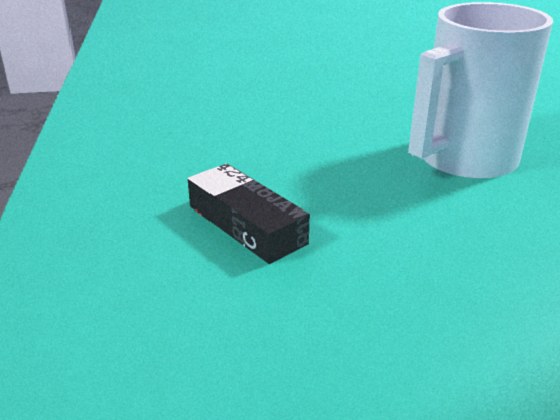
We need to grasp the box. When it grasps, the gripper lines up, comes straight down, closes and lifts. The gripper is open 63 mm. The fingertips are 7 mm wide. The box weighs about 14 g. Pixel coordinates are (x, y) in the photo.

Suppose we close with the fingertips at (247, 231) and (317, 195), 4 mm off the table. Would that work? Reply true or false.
false
